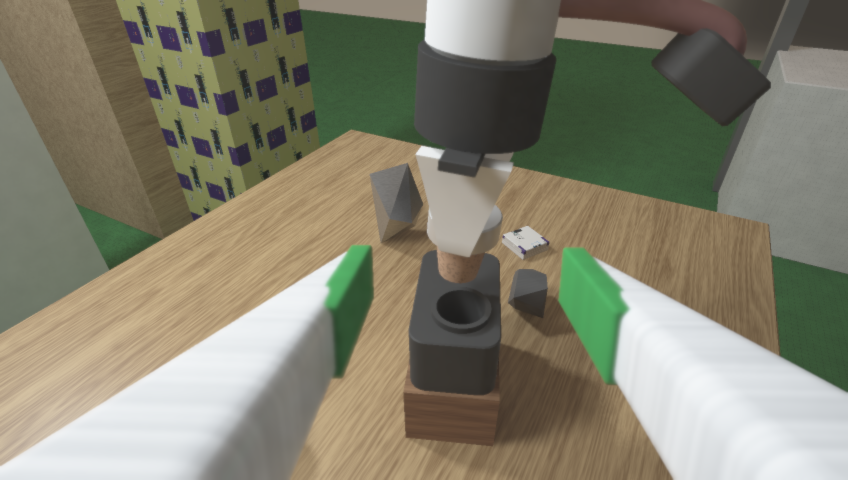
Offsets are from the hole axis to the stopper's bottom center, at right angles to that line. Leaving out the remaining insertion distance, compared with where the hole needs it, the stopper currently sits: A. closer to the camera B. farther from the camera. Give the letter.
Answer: B
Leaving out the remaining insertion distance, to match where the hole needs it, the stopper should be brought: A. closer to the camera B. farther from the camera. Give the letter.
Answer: A
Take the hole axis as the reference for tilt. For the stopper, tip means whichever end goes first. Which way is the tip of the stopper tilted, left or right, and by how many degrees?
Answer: Left, 4 degrees
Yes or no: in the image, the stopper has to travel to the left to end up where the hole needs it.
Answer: No
